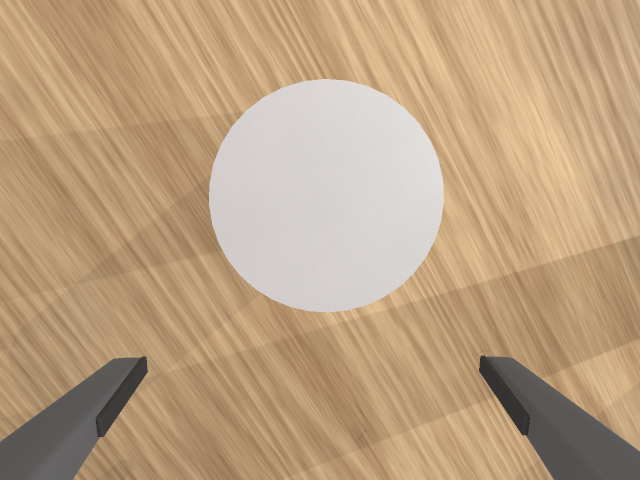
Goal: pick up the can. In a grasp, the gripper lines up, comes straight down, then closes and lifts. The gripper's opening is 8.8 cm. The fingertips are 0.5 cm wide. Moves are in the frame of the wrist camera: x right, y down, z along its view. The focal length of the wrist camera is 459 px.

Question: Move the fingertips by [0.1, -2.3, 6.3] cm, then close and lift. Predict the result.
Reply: It slips out as the fingers close.
